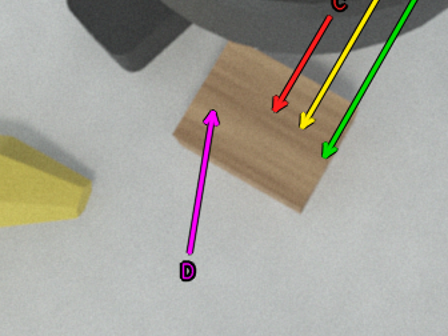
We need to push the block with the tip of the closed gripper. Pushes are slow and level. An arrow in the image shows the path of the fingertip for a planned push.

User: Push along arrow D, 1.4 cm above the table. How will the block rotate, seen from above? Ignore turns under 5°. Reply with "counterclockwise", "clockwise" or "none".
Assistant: clockwise

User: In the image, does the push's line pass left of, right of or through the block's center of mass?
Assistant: Left of it

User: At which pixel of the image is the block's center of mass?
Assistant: (267, 127)

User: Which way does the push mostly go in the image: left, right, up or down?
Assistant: up
